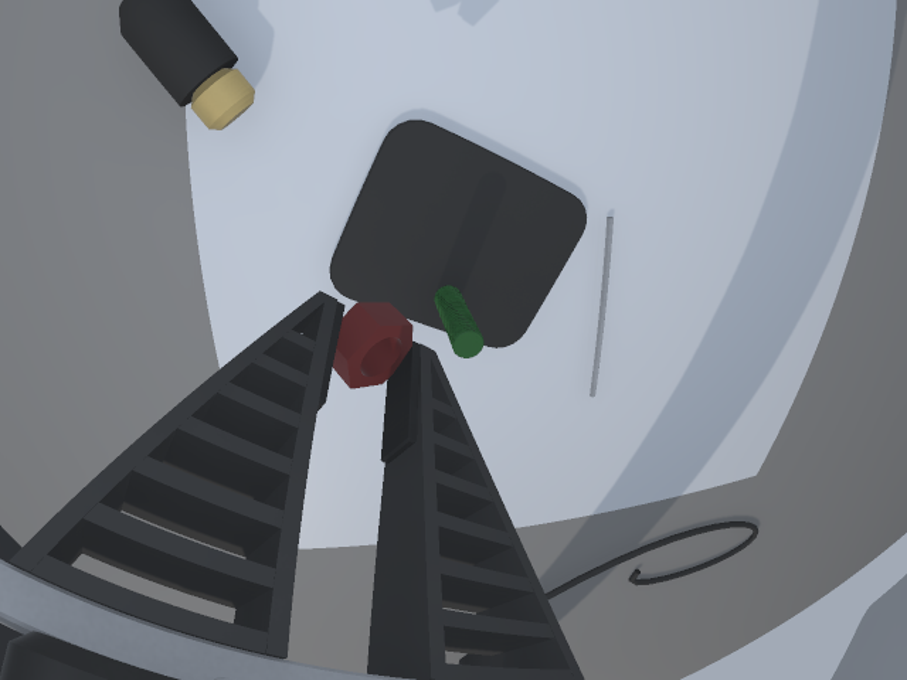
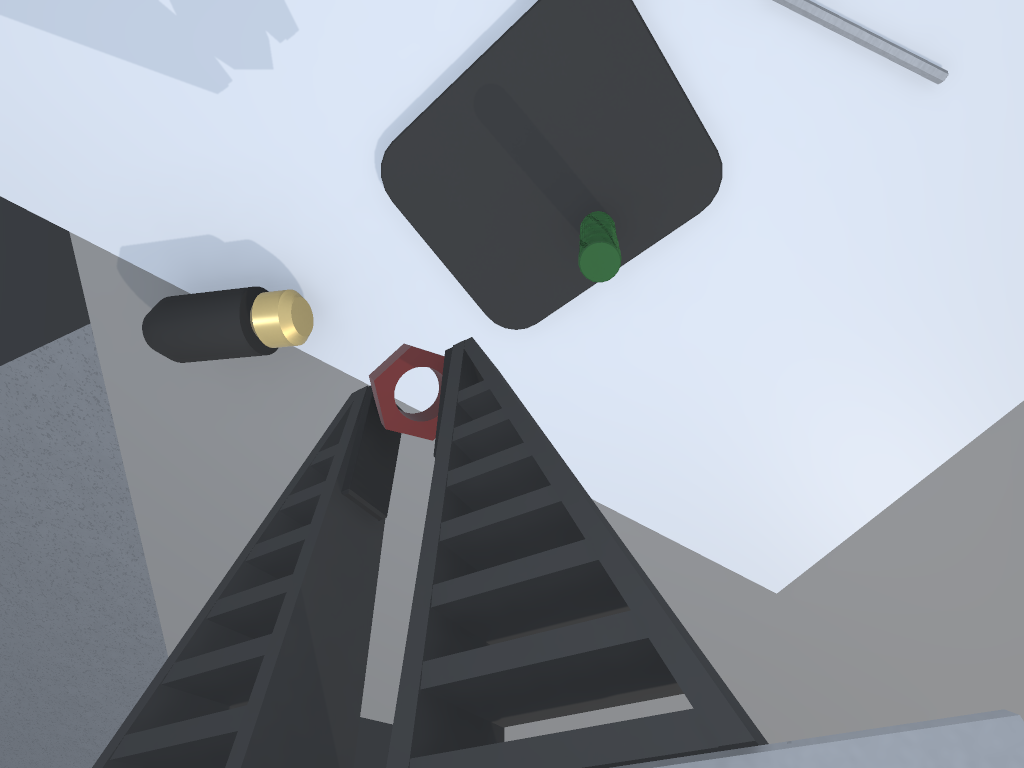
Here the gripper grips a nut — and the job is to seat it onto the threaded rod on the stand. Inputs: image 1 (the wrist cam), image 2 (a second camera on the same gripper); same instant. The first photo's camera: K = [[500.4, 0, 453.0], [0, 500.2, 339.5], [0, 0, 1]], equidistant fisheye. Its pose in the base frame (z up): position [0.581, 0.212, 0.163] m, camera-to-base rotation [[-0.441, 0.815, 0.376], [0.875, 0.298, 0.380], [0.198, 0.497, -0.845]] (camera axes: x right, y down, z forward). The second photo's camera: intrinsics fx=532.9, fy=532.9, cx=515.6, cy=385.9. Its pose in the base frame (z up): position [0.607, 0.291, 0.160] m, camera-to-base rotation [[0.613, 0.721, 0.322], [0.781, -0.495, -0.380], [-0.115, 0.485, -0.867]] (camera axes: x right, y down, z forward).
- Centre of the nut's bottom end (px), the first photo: [358, 332]
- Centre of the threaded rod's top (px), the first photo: [468, 345]
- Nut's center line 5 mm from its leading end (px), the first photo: [371, 346]
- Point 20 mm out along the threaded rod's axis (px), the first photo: [485, 382]
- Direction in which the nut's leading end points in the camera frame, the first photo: [-0.65, -0.60, 0.47]
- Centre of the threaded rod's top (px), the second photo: [599, 262]
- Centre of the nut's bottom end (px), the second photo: [413, 388]
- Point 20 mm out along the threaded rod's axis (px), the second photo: [602, 291]
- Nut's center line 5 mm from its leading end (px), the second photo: [418, 391]
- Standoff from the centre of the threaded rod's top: 31.5 mm
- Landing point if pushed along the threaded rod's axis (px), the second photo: [448, 327]
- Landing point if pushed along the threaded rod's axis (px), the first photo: [355, 276]
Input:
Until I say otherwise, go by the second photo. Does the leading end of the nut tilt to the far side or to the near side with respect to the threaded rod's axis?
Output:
Far side
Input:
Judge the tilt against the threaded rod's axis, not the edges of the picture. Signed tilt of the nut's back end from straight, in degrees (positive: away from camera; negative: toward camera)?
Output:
-29°
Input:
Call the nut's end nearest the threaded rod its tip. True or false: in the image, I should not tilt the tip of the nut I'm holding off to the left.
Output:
True
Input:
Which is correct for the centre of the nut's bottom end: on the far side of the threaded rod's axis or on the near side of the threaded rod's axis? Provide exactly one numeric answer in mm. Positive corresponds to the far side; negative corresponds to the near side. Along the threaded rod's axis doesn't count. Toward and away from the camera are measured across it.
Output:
27.5
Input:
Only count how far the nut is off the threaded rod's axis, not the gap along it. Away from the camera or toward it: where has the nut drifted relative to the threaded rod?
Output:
Away from it
